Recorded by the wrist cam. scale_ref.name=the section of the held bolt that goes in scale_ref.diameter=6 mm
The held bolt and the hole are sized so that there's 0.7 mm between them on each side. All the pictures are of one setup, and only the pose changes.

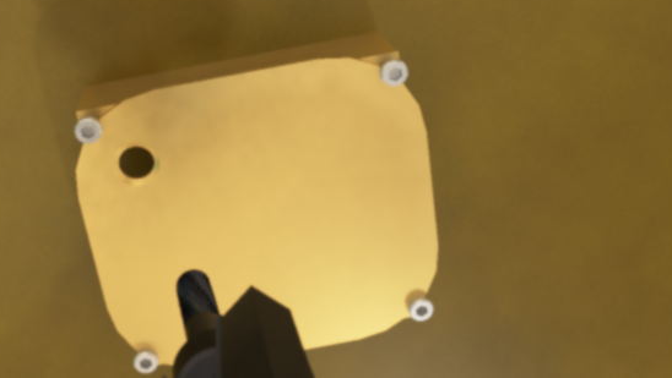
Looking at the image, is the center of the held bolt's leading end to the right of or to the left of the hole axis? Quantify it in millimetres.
11.1 mm right
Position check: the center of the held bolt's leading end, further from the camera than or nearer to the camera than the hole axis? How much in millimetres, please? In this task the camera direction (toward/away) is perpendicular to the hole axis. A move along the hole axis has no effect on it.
8.1 mm further
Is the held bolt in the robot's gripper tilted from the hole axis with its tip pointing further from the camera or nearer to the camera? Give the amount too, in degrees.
9° further
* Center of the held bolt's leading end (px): [192, 285]
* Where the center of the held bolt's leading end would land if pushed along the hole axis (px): [189, 201]
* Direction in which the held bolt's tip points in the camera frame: [-0.15, -0.13, 0.98]
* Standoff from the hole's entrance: 29.0 mm

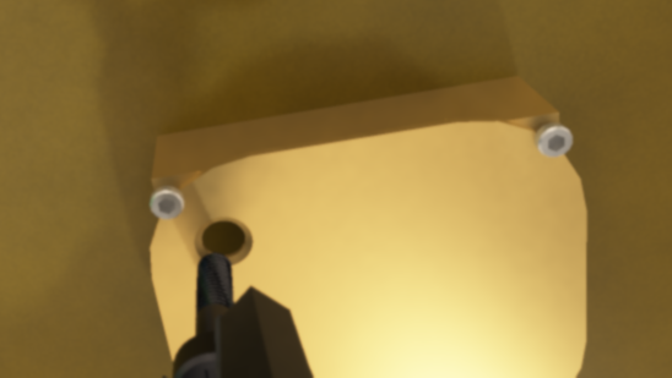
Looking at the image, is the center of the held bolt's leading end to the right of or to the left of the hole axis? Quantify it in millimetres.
1.7 mm left
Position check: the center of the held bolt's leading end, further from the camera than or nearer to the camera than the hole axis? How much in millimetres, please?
4.7 mm further
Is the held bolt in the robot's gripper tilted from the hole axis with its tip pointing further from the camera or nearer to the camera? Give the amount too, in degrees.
5° further
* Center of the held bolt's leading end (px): [214, 267]
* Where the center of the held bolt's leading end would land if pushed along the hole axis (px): [214, 266]
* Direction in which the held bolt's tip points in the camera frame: [-0.01, -0.25, 0.97]
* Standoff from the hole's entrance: 0.4 mm

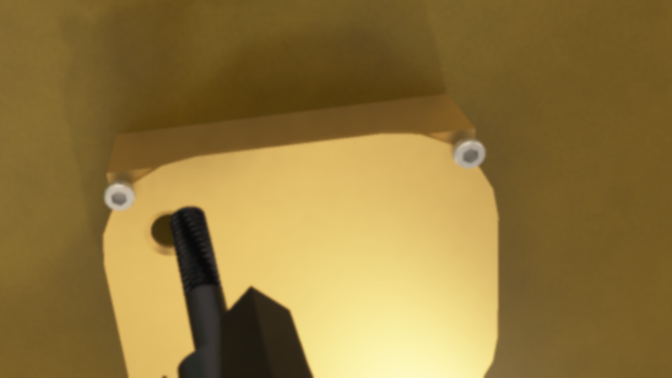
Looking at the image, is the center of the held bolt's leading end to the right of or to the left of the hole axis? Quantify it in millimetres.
2.6 mm right
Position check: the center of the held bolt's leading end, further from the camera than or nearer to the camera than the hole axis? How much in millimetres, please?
11.8 mm nearer
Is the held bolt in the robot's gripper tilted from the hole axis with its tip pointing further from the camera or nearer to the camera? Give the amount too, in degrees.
20° nearer
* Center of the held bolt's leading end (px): [187, 216]
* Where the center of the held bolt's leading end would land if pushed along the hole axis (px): [188, 177]
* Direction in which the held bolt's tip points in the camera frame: [-0.21, -0.63, 0.75]
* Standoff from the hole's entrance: 12.3 mm

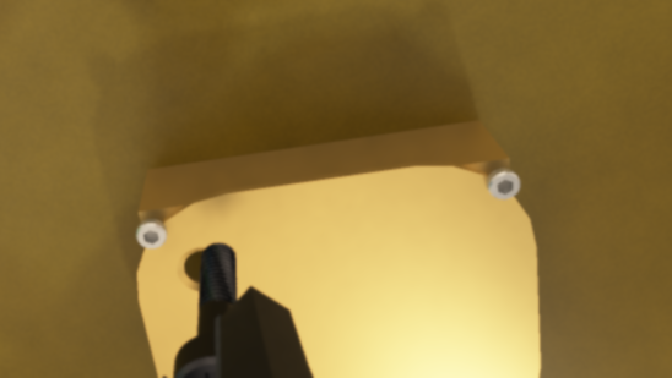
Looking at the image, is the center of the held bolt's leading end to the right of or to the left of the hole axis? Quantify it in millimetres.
2.6 mm right
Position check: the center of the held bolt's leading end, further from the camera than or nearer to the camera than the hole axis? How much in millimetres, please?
9.4 mm nearer
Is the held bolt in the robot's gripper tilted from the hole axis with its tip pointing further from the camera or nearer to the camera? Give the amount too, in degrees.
0°
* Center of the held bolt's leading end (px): [218, 256]
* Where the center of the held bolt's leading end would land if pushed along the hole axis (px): [219, 226]
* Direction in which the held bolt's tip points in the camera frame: [0.02, -0.33, 0.95]
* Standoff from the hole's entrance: 8.8 mm

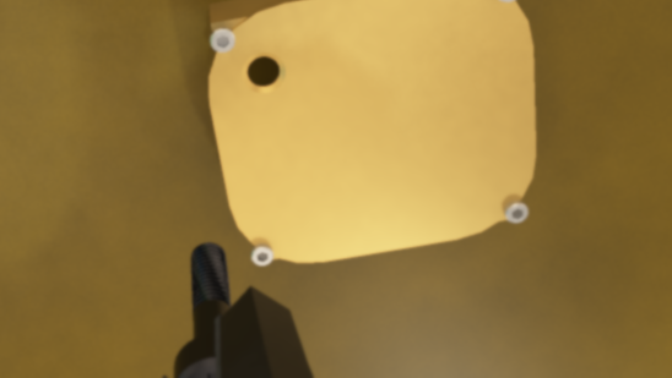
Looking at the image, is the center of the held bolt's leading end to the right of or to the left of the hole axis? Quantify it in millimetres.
15.2 mm left
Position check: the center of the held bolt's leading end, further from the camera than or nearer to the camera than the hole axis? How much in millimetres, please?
12.9 mm further
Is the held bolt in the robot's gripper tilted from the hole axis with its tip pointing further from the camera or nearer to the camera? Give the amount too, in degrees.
0°
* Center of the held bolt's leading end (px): [208, 256]
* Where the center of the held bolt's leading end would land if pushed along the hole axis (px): [203, 134]
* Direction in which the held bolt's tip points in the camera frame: [-0.06, -0.33, 0.94]
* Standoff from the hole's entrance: 45.4 mm

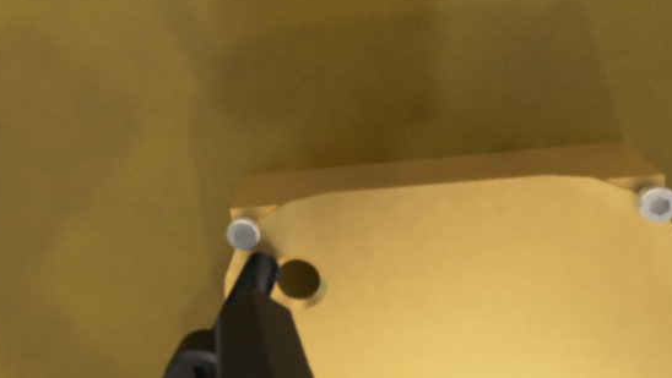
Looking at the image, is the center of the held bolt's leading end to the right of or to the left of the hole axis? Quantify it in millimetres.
6.0 mm left
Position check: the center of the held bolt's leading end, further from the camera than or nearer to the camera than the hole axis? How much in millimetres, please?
1.7 mm nearer
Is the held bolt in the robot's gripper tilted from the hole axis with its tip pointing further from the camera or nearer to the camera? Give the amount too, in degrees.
6° nearer
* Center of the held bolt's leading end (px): [263, 266]
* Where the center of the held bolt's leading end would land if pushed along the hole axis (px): [263, 264]
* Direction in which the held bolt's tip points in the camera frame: [0.32, -0.26, 0.91]
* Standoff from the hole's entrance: 0.6 mm

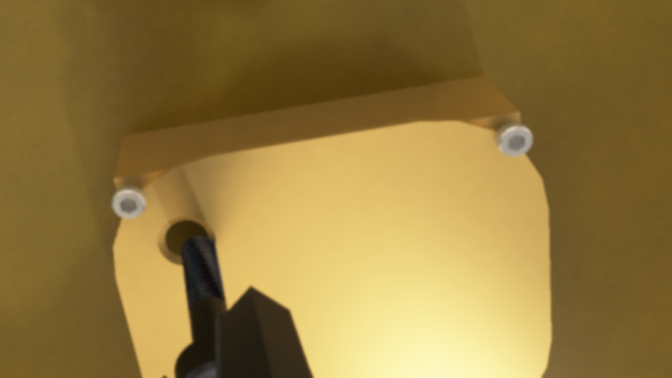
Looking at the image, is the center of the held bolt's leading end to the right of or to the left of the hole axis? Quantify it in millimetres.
2.0 mm right
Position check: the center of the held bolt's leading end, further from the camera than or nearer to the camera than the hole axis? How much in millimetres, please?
1.1 mm further
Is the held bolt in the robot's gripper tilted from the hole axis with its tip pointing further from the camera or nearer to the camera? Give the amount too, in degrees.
3° nearer
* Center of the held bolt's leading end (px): [198, 249]
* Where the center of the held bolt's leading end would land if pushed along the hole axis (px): [198, 247]
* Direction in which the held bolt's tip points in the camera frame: [-0.12, -0.39, 0.91]
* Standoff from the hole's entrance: 0.5 mm

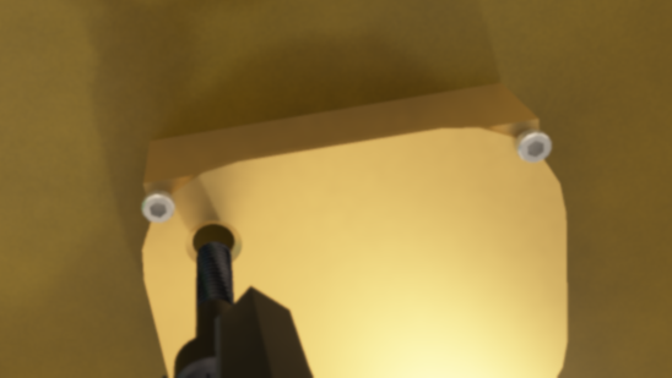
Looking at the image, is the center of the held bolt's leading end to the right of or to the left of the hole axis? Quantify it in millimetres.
0.0 mm
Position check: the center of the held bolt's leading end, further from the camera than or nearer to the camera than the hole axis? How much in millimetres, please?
0.0 mm
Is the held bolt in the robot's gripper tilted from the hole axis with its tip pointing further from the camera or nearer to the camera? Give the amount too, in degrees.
0°
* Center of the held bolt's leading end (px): [214, 255]
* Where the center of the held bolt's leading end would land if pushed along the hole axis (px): [213, 244]
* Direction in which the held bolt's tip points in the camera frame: [-0.02, -0.34, 0.94]
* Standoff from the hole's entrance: 3.0 mm
